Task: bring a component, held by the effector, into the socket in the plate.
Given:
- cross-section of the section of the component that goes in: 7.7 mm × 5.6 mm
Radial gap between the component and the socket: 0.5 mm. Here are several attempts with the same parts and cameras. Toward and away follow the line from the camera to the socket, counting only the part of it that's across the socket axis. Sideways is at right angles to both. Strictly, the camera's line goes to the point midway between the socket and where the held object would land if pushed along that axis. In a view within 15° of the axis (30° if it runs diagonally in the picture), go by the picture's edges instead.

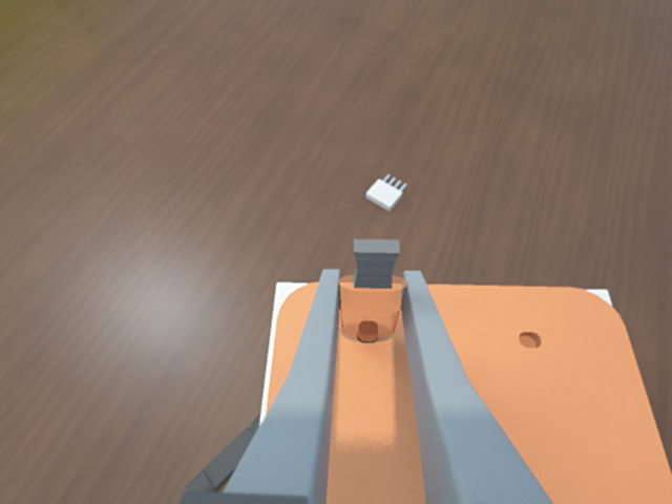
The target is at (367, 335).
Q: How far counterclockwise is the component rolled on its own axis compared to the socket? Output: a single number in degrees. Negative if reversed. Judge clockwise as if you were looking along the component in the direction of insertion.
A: 0

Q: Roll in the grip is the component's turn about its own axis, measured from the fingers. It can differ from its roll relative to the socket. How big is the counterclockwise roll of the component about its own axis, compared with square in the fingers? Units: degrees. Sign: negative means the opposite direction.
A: 0

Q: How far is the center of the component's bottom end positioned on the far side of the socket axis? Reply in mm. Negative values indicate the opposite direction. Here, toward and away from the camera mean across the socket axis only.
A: 0.0

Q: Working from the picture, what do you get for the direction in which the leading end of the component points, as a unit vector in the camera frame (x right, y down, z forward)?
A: [0.03, 0.49, 0.87]

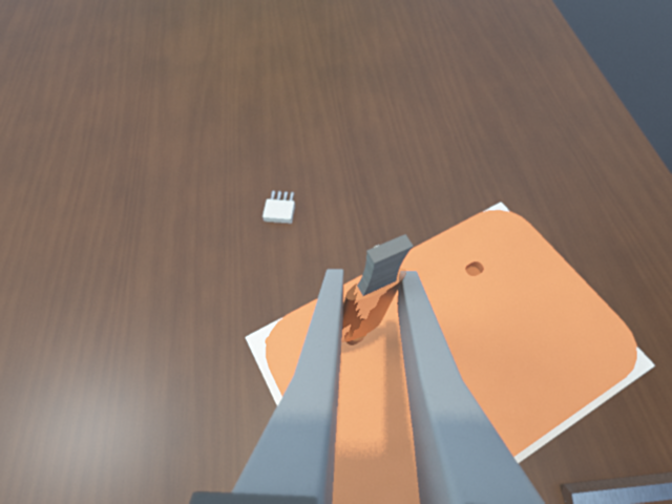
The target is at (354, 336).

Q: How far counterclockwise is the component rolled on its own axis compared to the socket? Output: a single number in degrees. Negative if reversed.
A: -2

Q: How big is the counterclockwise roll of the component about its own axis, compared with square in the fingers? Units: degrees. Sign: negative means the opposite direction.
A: 29

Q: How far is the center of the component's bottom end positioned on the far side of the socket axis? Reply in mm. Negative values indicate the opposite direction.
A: -2.1

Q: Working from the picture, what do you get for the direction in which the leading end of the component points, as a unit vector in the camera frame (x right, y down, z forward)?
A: [-0.08, 0.47, 0.88]

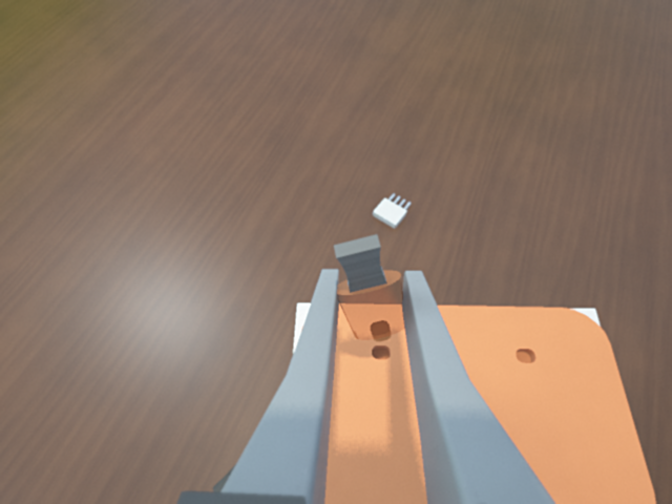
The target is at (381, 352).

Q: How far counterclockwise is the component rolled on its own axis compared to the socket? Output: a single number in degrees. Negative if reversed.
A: 12

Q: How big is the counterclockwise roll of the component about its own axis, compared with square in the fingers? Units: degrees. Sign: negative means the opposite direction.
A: 13

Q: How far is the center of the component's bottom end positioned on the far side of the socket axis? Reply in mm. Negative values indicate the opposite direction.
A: -0.3

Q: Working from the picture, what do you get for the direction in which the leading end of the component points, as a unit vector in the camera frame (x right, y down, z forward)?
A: [0.18, 0.49, 0.85]

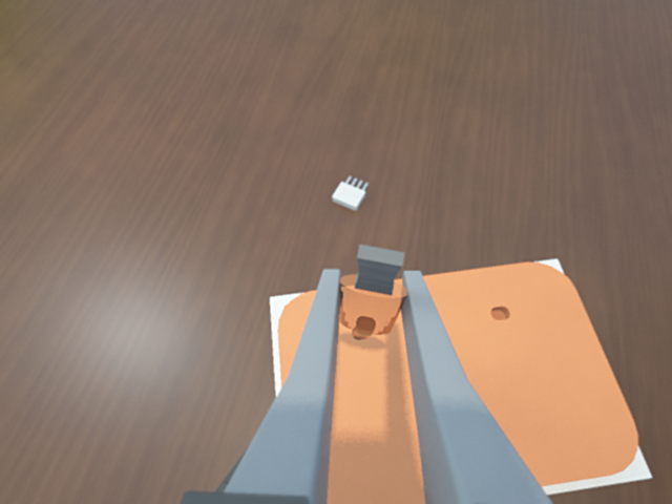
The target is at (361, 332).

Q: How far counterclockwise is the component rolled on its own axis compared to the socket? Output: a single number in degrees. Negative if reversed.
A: -19

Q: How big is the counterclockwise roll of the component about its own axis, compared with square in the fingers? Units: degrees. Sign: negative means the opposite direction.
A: -10

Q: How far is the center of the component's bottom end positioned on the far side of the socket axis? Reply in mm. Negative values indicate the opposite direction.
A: -4.4

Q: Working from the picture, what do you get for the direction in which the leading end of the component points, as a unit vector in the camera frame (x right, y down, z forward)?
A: [0.00, 0.43, 0.90]

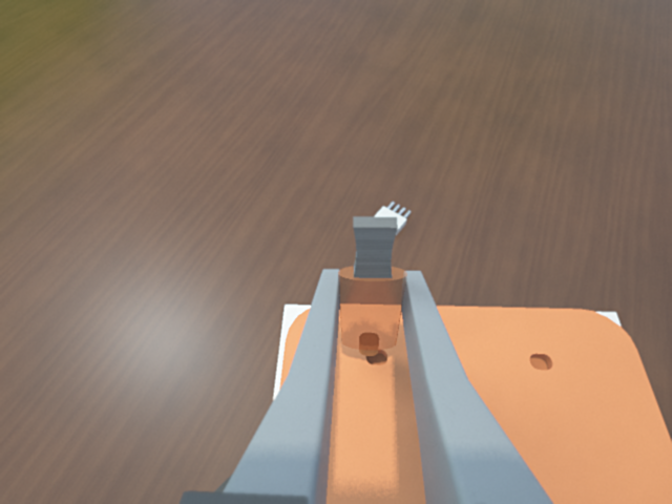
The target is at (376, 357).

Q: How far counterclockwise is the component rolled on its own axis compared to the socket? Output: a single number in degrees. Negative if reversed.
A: 0

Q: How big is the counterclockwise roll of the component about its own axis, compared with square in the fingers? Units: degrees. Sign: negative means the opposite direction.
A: 0

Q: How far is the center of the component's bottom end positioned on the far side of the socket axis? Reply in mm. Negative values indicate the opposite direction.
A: 0.5

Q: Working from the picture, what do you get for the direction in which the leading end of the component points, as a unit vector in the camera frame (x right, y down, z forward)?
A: [0.03, 0.65, 0.76]

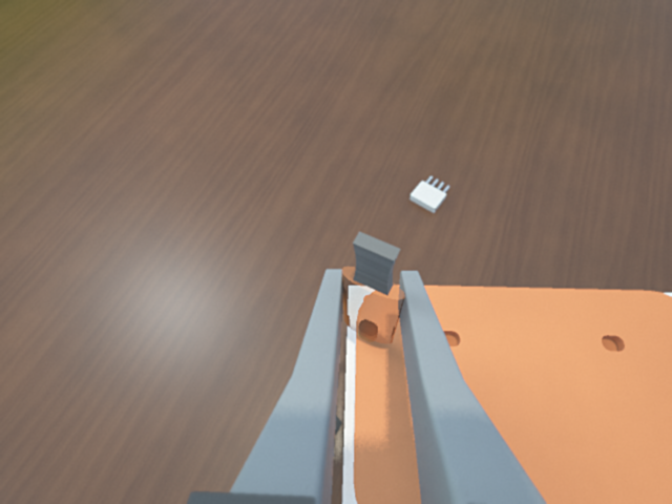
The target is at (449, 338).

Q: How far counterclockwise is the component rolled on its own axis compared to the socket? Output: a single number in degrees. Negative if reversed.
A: -25

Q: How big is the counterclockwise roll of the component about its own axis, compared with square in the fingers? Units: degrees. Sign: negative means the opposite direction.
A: -25

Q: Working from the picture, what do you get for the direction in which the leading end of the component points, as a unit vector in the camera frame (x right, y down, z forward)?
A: [0.03, 0.49, 0.87]

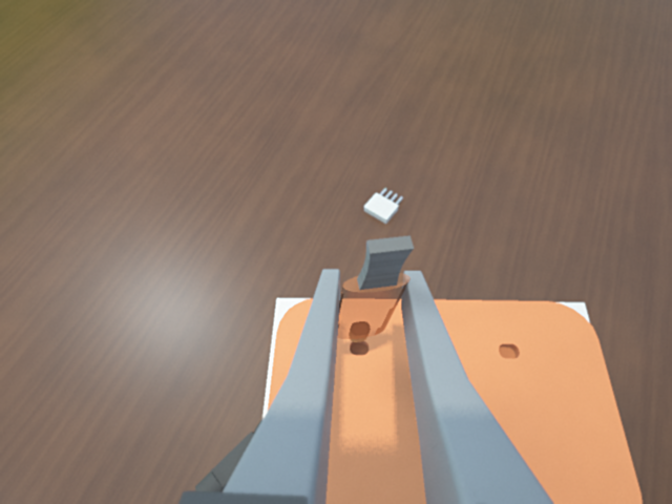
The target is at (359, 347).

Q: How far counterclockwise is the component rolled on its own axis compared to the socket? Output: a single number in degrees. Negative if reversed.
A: 12

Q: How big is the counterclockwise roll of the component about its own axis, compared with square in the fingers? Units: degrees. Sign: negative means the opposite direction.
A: 12

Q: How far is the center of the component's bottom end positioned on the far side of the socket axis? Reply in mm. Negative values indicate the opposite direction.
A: -0.3

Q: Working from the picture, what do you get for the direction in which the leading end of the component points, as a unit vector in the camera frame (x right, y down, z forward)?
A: [-0.08, 0.50, 0.86]

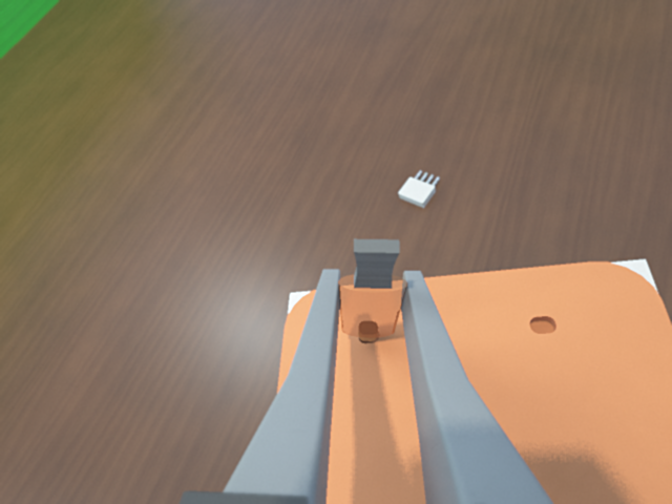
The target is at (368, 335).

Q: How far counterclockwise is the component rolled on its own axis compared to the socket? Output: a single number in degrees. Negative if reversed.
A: 0

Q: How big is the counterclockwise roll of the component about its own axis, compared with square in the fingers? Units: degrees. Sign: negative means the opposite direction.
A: 0

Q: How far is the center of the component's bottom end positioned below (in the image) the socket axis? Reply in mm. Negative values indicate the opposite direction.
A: -0.1

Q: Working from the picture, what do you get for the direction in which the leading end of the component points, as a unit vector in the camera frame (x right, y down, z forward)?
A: [0.03, 0.49, 0.87]
